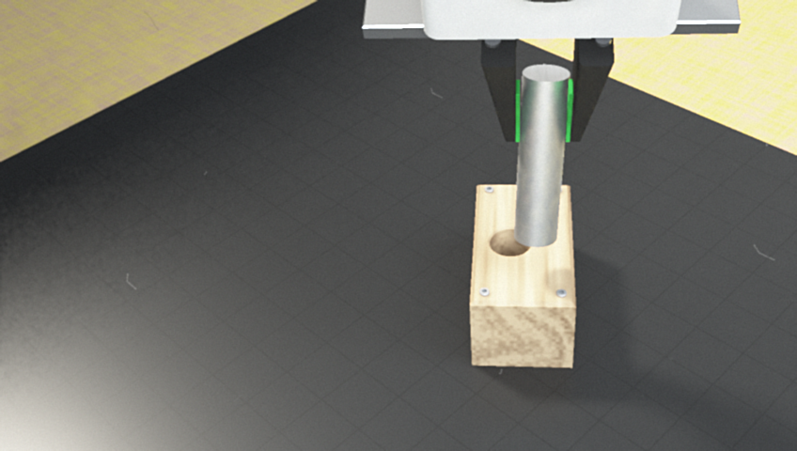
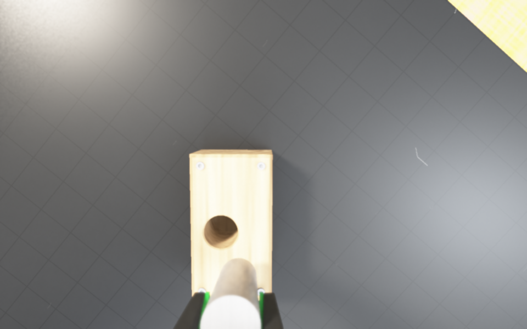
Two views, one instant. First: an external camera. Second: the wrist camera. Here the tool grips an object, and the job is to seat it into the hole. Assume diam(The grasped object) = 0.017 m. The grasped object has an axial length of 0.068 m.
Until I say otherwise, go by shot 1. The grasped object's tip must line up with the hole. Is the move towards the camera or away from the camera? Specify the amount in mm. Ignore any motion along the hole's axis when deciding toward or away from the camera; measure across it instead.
away, 15.9 mm
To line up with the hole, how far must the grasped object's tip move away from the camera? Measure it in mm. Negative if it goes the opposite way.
15.9
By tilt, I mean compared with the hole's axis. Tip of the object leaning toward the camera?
Yes
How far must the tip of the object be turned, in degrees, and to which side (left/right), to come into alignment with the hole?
2 degrees, right
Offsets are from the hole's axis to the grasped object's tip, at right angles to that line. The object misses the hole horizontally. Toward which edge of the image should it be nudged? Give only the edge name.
left
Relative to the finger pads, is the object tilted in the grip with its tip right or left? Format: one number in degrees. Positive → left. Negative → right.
2
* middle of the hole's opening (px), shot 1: x=510, y=241
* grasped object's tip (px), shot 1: x=535, y=236
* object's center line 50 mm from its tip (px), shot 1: x=543, y=119
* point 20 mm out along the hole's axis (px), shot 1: x=510, y=204
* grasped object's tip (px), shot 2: x=238, y=276
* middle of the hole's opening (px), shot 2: x=220, y=232
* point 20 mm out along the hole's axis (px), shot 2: x=215, y=244
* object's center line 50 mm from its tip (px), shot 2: x=233, y=307
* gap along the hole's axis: 17.1 mm
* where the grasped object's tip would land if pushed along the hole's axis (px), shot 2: x=240, y=263
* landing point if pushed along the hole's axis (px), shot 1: x=534, y=268
